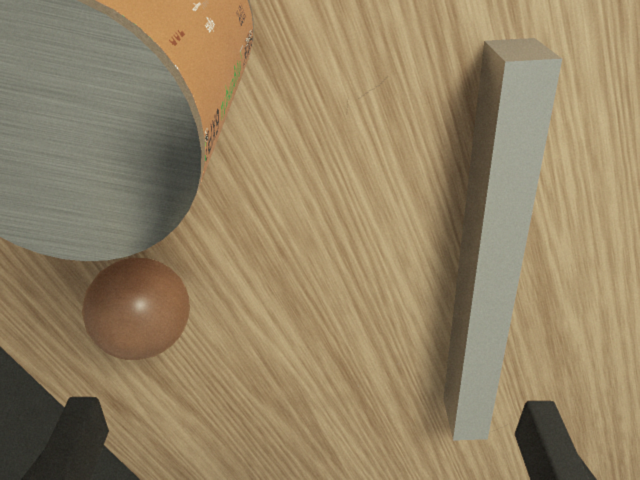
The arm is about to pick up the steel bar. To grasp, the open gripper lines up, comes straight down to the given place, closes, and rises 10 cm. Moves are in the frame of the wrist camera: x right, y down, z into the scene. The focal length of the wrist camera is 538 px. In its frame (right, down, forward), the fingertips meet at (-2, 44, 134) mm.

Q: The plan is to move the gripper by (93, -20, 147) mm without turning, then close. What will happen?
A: It's held firmly, and lifts cleanly.
